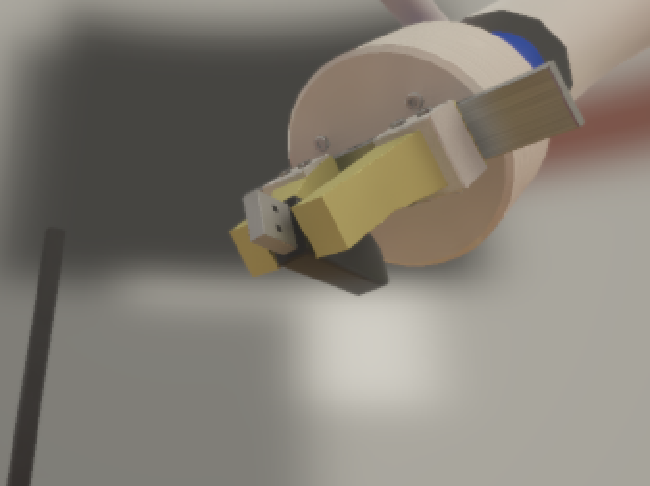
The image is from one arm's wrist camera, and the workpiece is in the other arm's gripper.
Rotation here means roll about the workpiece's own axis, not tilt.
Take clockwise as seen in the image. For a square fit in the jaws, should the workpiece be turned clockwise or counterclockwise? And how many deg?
11° clockwise
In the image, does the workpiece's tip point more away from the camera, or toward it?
toward
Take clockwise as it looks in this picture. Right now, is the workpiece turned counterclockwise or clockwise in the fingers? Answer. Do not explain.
counterclockwise
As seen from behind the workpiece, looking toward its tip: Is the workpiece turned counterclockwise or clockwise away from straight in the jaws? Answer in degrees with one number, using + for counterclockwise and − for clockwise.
-11
